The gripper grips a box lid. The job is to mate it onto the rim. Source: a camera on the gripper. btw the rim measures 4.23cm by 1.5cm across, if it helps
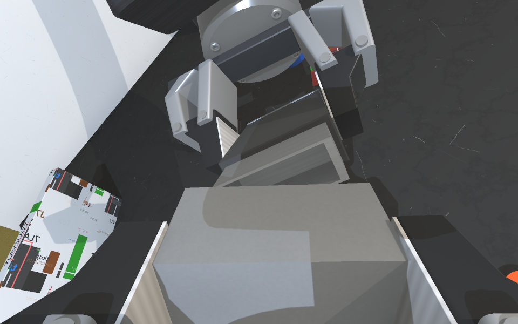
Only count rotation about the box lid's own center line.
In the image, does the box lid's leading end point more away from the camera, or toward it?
away
